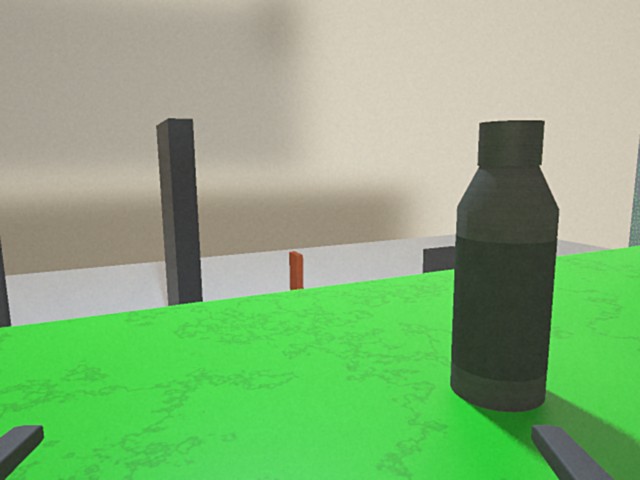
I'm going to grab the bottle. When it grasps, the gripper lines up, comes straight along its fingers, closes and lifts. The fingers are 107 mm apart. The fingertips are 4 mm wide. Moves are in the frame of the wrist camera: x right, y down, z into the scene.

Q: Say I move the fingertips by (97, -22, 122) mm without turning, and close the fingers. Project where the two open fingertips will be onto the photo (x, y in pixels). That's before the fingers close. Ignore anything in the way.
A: (395, 282) and (623, 281)

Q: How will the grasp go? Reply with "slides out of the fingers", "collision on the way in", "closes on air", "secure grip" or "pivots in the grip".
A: secure grip
